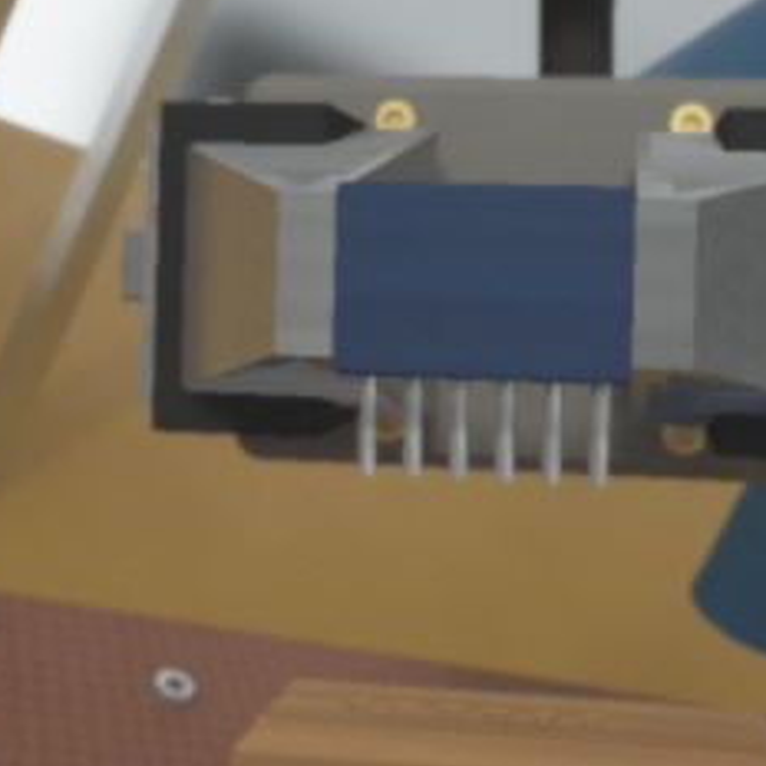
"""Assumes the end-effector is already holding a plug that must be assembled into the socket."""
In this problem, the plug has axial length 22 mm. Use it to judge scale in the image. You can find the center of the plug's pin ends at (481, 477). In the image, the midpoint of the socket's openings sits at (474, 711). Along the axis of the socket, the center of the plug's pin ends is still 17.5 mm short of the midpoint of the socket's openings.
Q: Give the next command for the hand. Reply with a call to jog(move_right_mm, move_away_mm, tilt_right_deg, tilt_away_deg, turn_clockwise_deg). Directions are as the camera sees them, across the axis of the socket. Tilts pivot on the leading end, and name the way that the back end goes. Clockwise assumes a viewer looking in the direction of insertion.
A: jog(0.0, 0.0, 0, 0, 0)
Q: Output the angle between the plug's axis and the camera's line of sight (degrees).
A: 79°
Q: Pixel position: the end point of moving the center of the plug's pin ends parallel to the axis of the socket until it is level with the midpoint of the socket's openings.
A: (474, 711)
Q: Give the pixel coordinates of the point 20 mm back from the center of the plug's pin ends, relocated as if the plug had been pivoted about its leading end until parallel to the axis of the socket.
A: (488, 210)
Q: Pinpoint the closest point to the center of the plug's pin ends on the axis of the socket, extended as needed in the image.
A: (481, 477)
